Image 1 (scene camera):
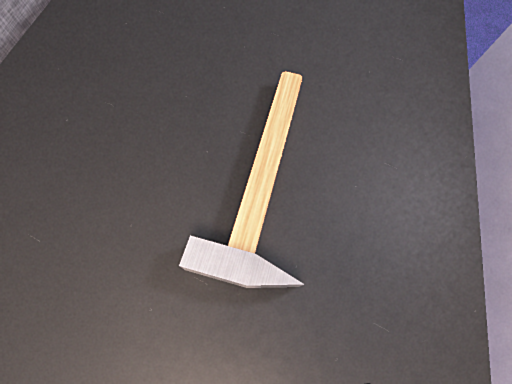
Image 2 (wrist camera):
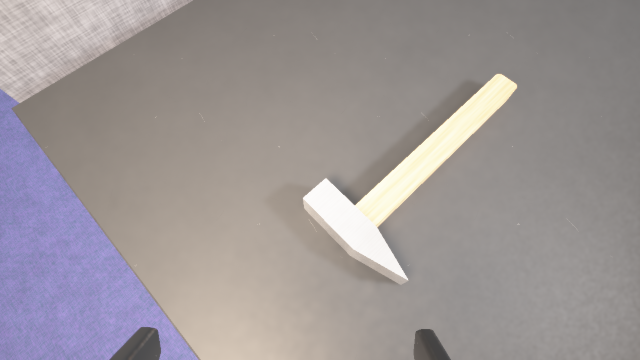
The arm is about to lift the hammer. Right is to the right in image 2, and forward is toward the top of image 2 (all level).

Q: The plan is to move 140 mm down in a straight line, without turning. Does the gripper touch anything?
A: No.
